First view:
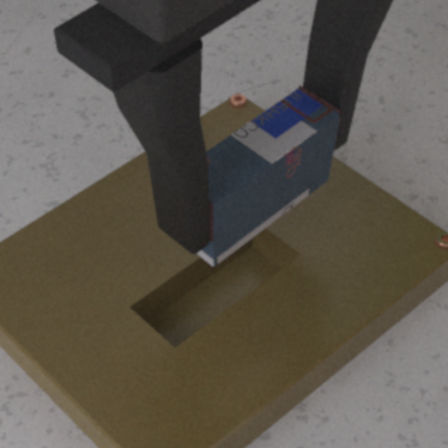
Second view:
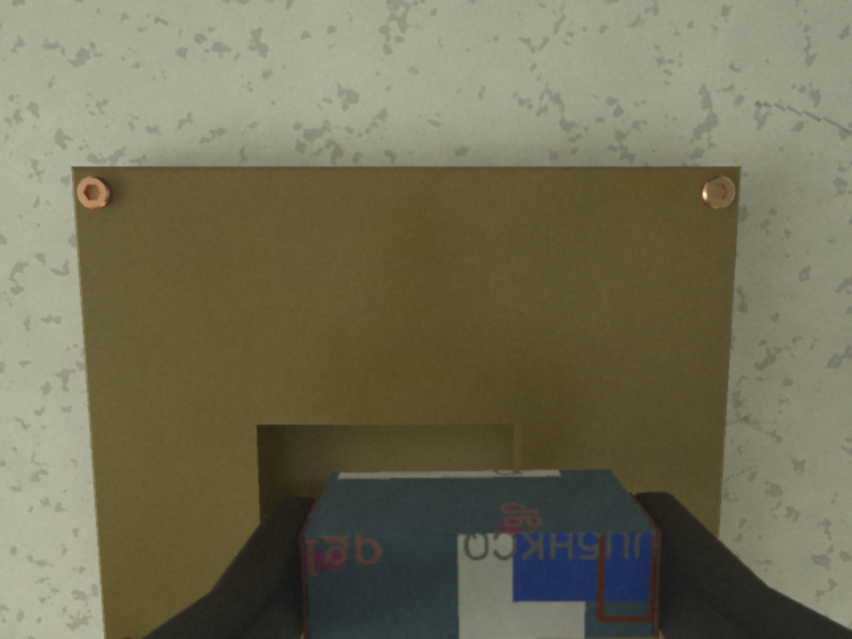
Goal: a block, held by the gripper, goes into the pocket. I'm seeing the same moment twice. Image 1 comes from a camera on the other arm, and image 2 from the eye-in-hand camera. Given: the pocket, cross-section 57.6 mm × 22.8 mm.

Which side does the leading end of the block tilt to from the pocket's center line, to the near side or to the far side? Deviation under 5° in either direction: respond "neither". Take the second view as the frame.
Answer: neither
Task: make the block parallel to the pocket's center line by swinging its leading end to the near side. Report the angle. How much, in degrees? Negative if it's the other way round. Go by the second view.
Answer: -1
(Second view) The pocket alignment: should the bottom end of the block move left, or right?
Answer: Left
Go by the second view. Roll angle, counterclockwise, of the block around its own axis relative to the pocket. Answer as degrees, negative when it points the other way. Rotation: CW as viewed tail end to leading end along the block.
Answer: 1
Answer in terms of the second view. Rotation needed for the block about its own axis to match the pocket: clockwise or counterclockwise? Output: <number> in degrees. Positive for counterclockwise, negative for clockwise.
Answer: -1
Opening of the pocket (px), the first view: [216, 280]
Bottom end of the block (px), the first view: [253, 208]
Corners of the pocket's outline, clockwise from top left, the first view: [129, 307], [254, 219], [301, 254], [174, 347]
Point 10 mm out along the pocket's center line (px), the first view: [216, 259]
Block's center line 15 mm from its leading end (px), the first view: [256, 171]
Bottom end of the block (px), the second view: [470, 513]
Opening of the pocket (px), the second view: [390, 475]
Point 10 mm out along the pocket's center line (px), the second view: [387, 492]
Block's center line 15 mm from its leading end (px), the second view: [475, 553]
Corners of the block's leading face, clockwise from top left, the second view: [331, 472], [610, 468], [608, 553], [334, 556]
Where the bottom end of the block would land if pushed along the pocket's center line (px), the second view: [463, 473]
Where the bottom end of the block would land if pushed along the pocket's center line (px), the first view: [250, 255]
